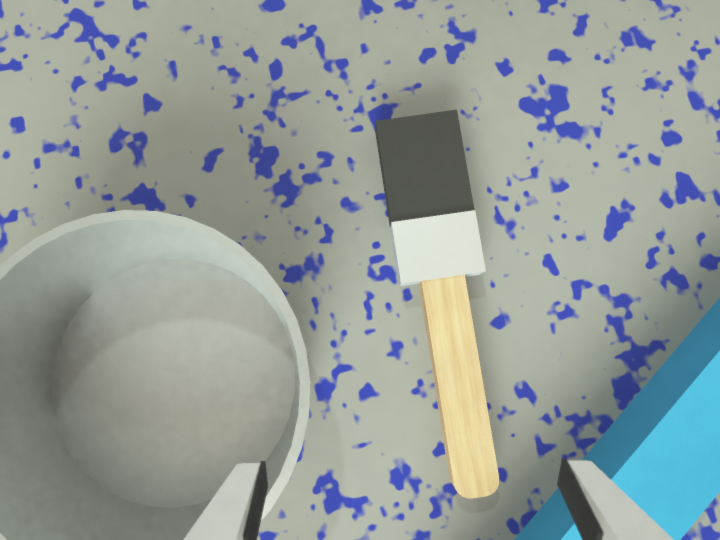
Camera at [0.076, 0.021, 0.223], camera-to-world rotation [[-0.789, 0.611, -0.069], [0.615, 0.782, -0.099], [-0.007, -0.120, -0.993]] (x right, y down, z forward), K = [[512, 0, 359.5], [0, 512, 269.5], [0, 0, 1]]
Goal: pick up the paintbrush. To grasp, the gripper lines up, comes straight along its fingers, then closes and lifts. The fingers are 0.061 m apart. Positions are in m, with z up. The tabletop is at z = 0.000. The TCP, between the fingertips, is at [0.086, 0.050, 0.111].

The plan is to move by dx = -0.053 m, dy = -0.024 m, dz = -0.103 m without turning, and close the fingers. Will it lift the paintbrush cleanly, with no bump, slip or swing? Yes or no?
Yes

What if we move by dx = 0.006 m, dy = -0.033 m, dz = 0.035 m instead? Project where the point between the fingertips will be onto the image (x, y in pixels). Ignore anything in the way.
[264, 374]

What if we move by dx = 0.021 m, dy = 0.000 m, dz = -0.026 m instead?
[338, 497]

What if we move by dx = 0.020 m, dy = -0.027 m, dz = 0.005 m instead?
[254, 434]

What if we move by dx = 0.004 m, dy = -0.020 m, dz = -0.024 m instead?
[345, 392]

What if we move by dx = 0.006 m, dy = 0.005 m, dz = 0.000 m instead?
[402, 511]

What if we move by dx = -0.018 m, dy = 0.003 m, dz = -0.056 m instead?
[446, 398]
